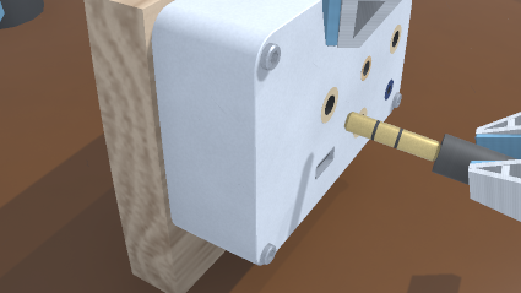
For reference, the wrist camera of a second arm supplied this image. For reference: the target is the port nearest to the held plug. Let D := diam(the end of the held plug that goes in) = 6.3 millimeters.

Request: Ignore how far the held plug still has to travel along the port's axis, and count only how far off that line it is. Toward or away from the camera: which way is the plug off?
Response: Toward the camera
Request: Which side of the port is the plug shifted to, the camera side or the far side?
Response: The camera side, 4.3 mm.
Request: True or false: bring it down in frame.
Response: False
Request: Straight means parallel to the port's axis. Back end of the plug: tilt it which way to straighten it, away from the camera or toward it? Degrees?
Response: Toward the camera, 12°
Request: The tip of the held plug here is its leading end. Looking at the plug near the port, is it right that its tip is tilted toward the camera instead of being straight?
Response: Yes
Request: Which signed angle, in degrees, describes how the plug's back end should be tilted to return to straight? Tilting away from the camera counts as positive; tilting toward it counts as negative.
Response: -12°
